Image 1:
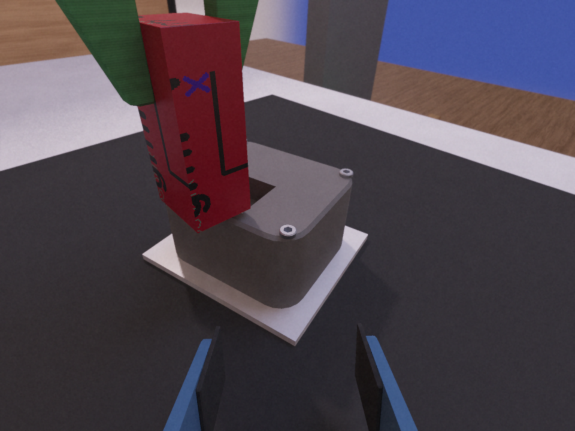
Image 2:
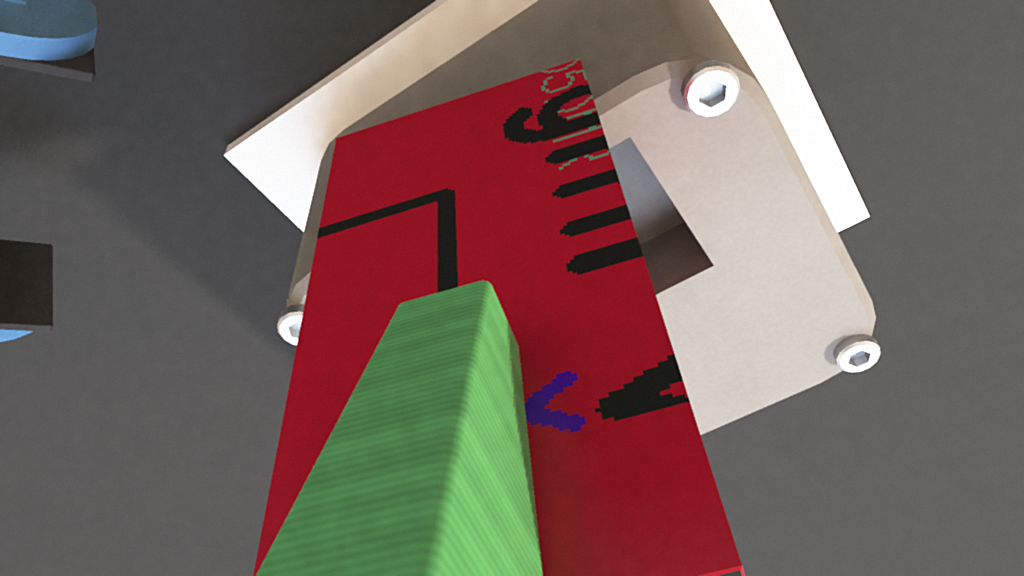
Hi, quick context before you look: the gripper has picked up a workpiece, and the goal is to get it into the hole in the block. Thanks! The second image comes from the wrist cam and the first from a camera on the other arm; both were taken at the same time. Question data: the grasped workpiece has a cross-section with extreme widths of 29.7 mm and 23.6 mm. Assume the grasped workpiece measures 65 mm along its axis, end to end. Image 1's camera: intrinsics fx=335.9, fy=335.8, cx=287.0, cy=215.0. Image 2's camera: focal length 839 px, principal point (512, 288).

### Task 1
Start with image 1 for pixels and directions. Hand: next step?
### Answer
Twist the workpiece 16 deg counterclockwise, as seen from its rear end. Move the workpiece 12 mm right and 14 mm away from the camera. Then push it straight in.
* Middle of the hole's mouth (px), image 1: (231, 188)
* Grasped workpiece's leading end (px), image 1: (204, 204)
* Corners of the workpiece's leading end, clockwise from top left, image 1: (160, 199), (210, 180), (250, 208), (197, 233)
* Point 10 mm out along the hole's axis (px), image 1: (230, 168)
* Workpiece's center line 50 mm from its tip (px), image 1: (184, 72)
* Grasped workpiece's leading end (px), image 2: (488, 181)
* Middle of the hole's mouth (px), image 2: (573, 259)
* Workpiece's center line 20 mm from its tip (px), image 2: (497, 282)
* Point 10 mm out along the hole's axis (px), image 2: (582, 307)
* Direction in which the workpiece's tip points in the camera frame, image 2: [-0.07, -0.63, 0.78]
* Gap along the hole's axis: 3 mm
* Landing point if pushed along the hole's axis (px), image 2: (487, 170)
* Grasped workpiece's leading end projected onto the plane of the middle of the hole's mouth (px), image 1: (205, 209)
